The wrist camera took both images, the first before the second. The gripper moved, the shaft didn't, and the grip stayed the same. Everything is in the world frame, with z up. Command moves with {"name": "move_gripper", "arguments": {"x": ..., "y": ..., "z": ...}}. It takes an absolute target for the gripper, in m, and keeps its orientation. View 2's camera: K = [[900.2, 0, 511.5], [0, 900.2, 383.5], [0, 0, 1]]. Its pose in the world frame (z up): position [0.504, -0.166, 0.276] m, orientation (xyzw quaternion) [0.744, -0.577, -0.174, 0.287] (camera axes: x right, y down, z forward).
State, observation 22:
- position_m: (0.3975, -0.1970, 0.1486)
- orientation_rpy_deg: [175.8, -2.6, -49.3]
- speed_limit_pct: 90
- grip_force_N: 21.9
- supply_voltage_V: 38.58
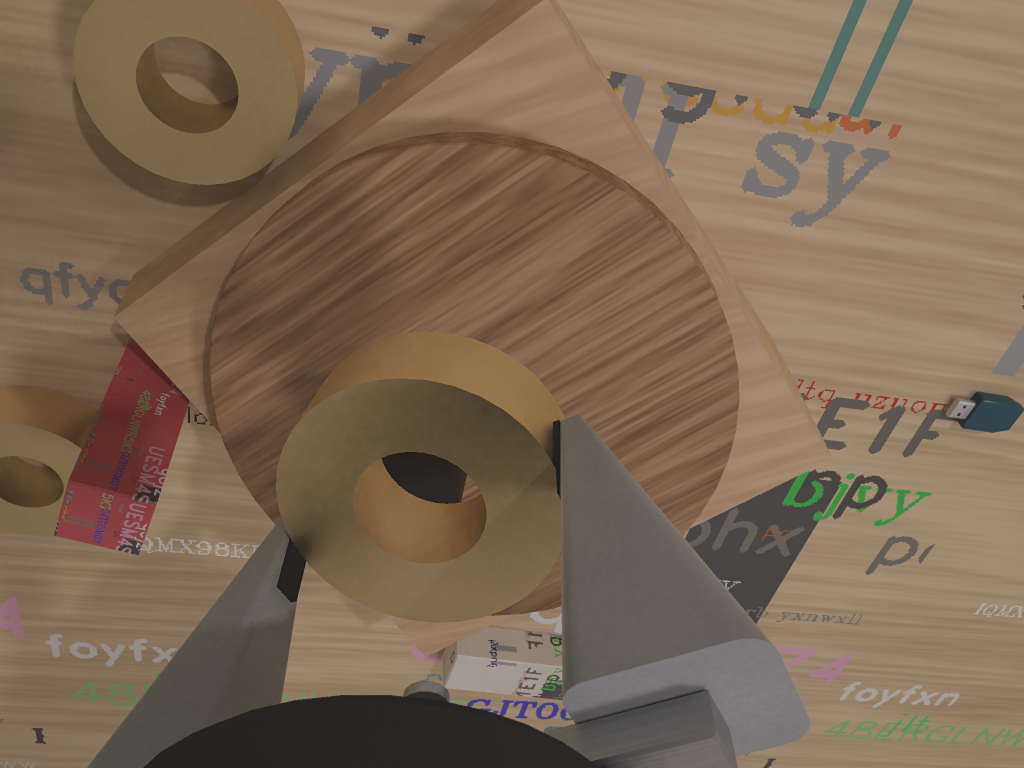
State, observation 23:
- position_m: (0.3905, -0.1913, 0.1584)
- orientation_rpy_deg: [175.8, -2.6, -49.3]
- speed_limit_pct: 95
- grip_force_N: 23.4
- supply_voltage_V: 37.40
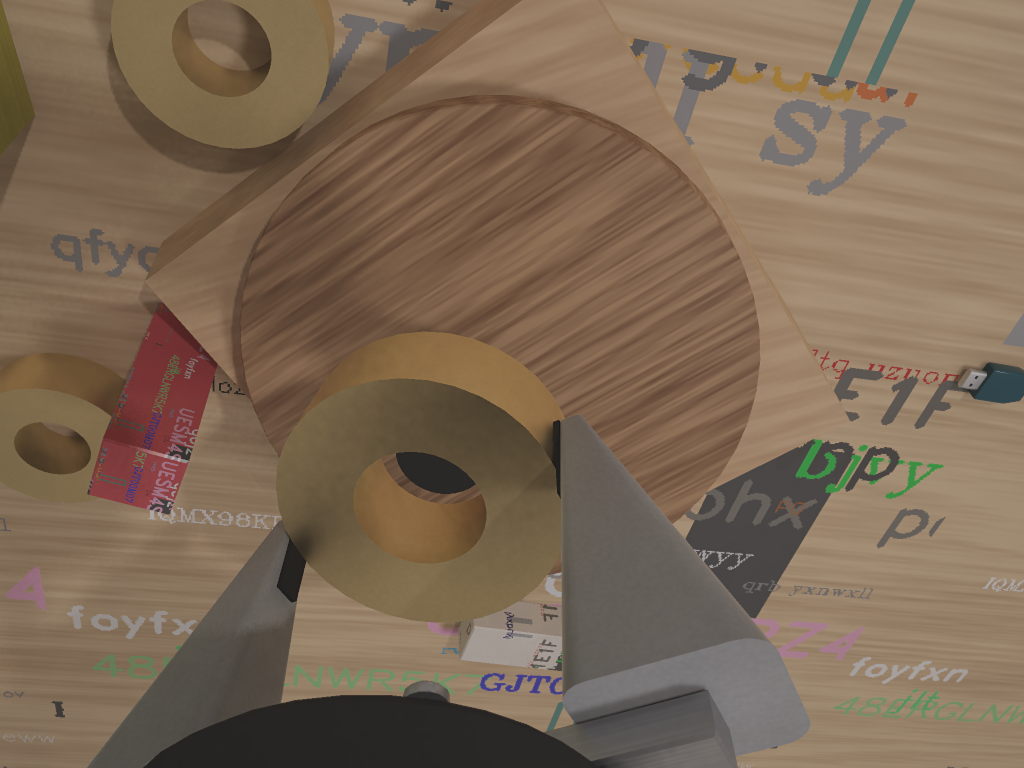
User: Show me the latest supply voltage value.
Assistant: 37.40 V
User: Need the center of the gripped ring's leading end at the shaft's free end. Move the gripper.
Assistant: {"name": "move_gripper", "arguments": {"x": 0.3661, "y": -0.1978, "z": 0.1321}}
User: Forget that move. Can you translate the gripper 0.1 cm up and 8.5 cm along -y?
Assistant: {"name": "move_gripper", "arguments": {"x": 0.3905, "y": -0.2763, "z": 0.1594}}
